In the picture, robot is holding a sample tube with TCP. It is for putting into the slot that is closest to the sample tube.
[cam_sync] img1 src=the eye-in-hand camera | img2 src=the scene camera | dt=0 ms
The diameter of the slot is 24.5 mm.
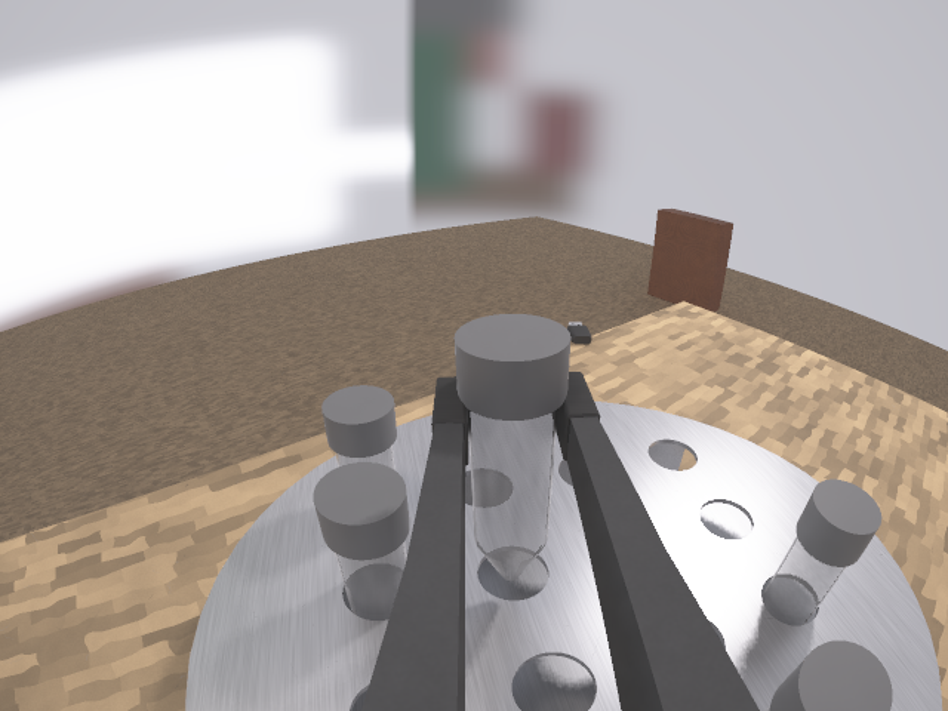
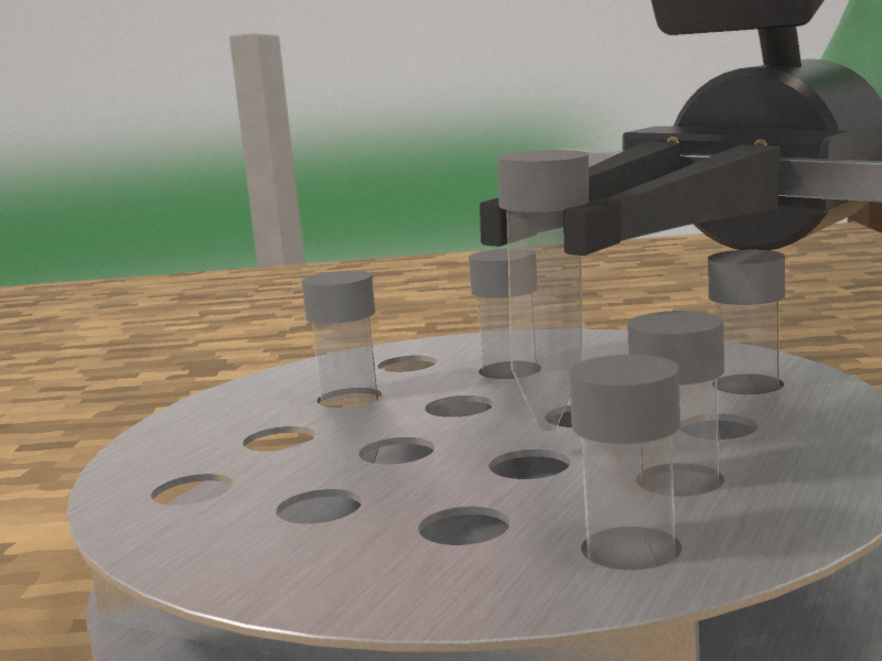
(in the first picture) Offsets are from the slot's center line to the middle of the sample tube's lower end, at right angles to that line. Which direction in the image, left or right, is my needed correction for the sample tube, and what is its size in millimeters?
Right, 0.9 mm

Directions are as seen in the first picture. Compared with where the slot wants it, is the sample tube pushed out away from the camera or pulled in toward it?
Pulled in

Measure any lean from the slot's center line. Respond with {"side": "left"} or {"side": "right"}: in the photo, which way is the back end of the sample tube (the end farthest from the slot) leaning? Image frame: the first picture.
{"side": "left"}
